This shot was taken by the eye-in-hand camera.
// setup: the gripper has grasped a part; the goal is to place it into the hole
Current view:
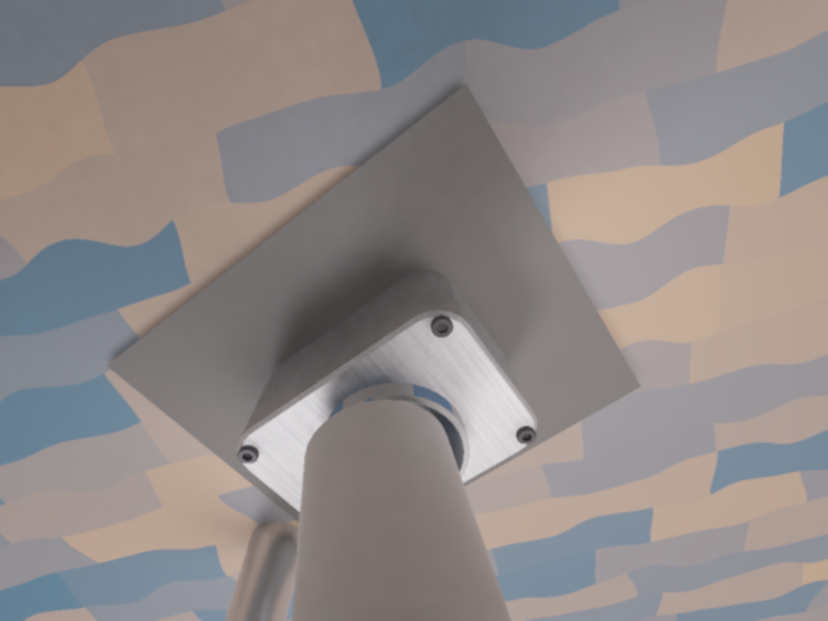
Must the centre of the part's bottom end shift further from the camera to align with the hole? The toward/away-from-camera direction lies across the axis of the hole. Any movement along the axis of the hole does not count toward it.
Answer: yes
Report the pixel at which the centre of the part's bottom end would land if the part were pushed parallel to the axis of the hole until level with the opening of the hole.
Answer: [378, 445]
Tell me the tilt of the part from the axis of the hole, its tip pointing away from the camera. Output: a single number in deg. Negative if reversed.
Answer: -3
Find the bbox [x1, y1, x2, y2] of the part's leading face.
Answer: [304, 400, 447, 508]
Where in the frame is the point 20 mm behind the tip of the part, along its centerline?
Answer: [387, 529]
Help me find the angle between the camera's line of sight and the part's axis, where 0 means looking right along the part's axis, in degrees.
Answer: 46
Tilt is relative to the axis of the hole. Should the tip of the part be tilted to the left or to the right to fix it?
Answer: The tip should be tilted to the right.
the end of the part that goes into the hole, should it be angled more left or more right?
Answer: right
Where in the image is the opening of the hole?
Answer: [395, 458]
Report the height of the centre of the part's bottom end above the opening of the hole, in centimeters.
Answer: 0.5
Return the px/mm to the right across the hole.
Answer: 3.7
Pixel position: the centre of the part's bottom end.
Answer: [378, 457]
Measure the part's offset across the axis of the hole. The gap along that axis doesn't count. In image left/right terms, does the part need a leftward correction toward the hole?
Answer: No
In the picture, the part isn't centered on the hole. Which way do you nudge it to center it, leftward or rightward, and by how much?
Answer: Rightward, 4 mm
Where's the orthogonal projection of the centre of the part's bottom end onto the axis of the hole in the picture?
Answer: [395, 471]
